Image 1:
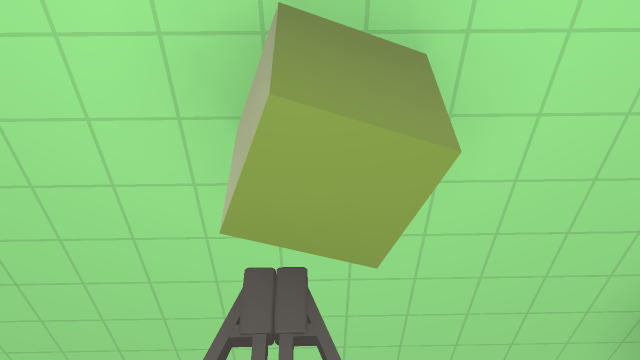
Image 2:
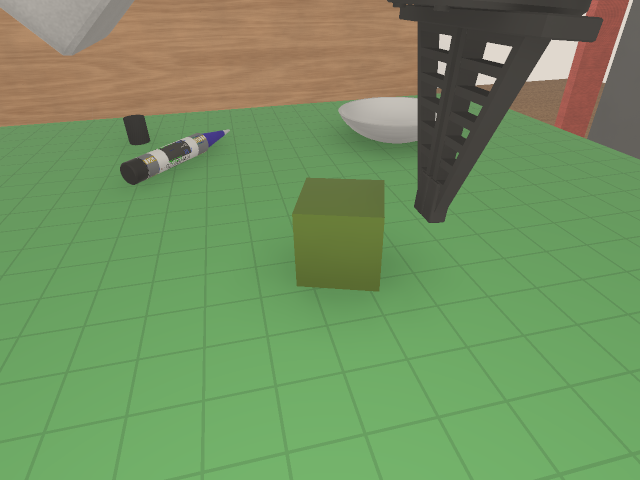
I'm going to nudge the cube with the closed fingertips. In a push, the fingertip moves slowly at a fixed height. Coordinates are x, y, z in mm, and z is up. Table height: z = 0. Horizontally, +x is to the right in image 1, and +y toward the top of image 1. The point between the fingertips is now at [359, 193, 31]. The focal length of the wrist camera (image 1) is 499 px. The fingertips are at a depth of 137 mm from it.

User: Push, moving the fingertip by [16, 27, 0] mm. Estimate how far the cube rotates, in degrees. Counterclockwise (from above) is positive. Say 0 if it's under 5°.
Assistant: 21

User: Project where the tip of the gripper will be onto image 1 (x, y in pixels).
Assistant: [338, 203]

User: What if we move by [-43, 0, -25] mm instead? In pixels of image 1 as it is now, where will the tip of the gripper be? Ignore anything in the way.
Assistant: [140, 211]

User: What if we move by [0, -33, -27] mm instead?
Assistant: [285, 268]

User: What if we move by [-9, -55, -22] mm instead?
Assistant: [264, 315]

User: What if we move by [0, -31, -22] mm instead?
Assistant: [284, 275]
